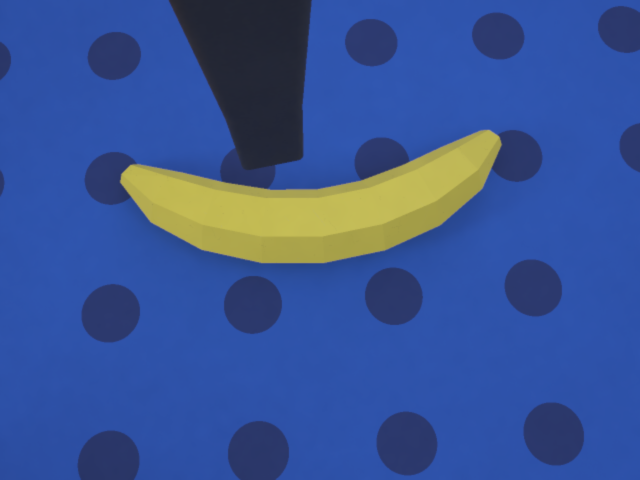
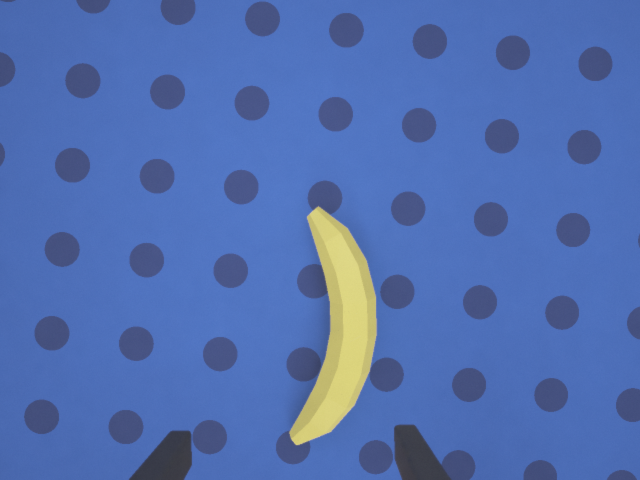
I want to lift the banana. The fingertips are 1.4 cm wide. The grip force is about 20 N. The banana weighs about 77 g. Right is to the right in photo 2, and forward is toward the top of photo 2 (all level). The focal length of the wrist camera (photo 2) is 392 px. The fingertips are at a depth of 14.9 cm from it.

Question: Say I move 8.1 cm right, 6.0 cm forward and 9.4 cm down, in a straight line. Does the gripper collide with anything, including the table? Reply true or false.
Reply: false
